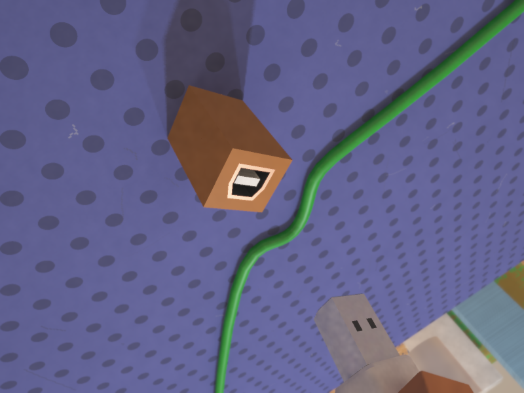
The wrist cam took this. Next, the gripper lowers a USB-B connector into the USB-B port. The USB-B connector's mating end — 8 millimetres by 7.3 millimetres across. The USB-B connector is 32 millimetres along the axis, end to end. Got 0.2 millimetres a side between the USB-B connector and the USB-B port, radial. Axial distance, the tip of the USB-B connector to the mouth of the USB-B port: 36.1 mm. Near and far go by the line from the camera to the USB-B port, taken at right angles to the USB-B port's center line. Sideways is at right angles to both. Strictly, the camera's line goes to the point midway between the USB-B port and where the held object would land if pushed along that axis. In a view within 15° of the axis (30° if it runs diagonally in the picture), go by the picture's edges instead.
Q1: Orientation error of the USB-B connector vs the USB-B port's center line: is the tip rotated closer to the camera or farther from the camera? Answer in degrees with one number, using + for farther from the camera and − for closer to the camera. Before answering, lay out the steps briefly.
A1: If it were straight, the USB-B connector would be seen about 67° from end-on
It's seen about 72° from end-on
Its back end leans 72 - 67 = 5° farther from the camera, so its tip points closer to the camera
Answer: -5

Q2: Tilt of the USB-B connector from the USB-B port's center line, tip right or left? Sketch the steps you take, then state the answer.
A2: Tip at (335, 305)
10 mm back along its center line: (364, 359)
If it were straight, that would be at (369, 355)
The difference has a component of 6.9 px left
At about 6.19 px/mm, that's 6.9 / 6.19 = 1.1 mm
Its back end leans asin(1.1 / 10) = 6° that way, so its tip points right
Answer: Right

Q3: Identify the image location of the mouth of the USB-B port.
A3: (248, 183)

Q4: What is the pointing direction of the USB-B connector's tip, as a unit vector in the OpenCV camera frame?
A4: [-0.36, -0.73, 0.58]

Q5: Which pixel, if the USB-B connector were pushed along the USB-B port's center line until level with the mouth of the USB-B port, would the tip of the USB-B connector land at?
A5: (251, 181)

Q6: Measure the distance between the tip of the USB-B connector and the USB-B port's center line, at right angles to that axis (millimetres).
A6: 0.7 mm
